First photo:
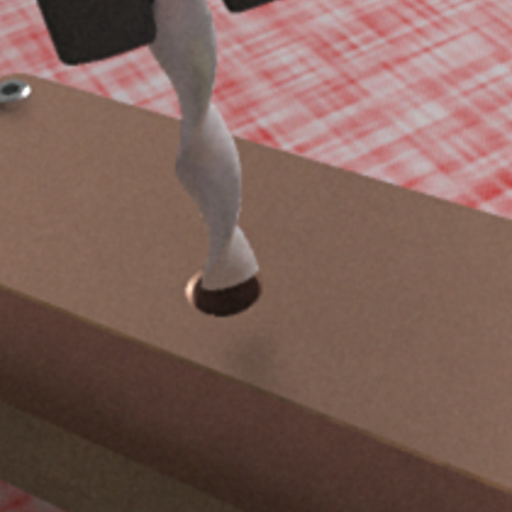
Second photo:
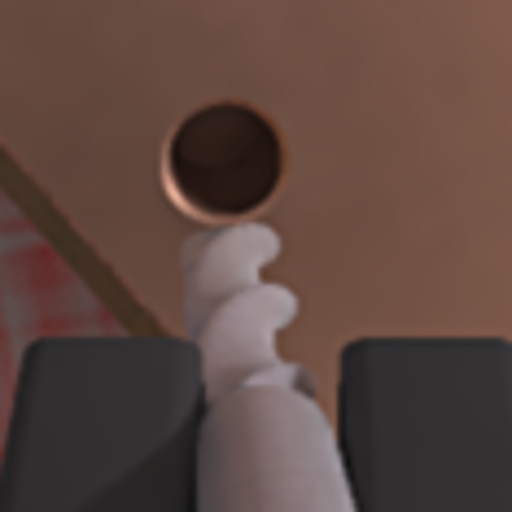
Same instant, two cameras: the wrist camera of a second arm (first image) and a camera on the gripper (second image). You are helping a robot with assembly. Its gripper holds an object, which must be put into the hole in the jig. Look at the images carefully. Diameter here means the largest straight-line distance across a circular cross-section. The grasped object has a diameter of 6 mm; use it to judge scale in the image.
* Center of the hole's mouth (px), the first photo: (225, 288)
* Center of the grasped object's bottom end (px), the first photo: (229, 276)
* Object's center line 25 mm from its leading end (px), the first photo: (187, 71)
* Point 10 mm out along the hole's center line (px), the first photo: (212, 217)
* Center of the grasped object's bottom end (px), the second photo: (229, 249)
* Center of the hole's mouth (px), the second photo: (226, 162)
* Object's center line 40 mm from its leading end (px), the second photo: (265, 458)
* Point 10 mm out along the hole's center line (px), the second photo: (235, 194)
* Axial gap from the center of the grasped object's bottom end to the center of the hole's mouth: 5.7 mm
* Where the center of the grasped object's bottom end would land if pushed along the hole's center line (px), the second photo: (224, 229)
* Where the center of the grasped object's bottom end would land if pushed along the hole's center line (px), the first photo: (236, 315)
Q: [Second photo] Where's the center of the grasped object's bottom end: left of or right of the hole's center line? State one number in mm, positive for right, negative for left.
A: -0.1
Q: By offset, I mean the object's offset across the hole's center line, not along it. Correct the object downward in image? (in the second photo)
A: No
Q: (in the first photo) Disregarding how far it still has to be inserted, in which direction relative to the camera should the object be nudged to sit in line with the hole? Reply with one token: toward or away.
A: away
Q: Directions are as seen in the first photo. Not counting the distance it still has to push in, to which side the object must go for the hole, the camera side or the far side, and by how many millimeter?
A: To the far side, 4.2 mm.
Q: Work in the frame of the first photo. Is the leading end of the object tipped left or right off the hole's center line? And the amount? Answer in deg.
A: Right, 1°
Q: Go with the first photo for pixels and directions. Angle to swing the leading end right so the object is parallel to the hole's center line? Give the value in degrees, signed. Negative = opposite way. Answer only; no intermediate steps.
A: -1
